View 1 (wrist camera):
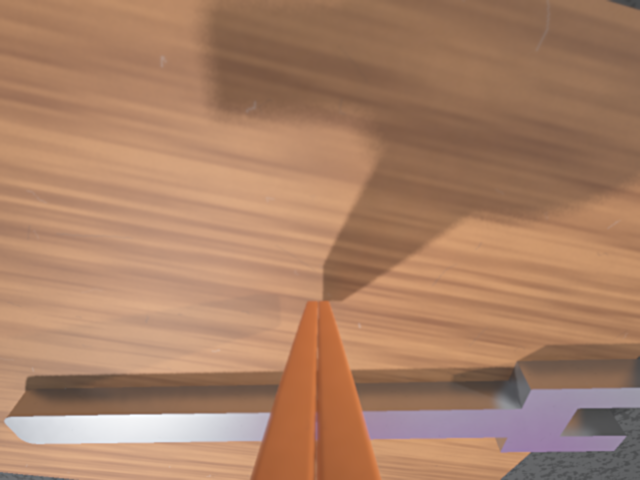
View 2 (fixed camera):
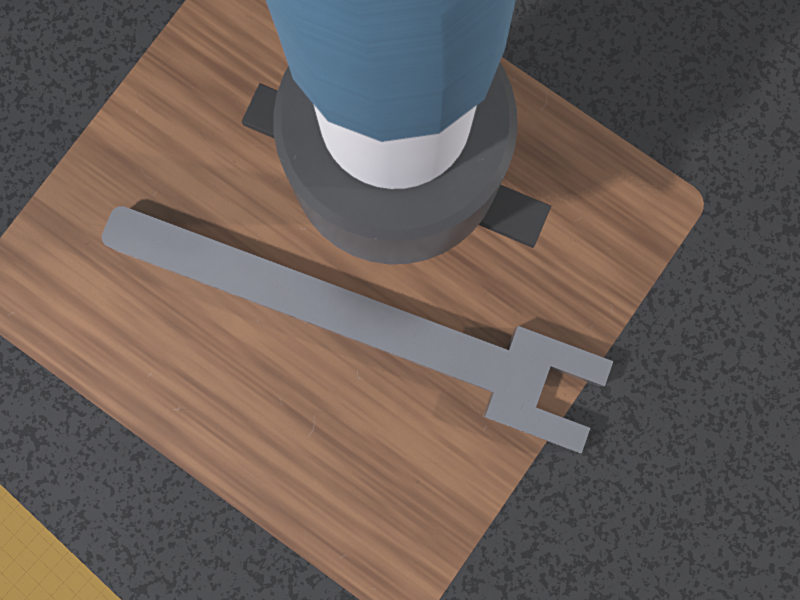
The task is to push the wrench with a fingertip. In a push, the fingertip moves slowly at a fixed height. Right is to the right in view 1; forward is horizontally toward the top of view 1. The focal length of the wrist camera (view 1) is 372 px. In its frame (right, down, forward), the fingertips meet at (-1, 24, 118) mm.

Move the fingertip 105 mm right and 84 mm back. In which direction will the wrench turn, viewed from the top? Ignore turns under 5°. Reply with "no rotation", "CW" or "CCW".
CW

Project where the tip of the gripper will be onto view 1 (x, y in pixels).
(553, 449)

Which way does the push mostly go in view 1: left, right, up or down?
right

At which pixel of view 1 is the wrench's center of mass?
(347, 411)
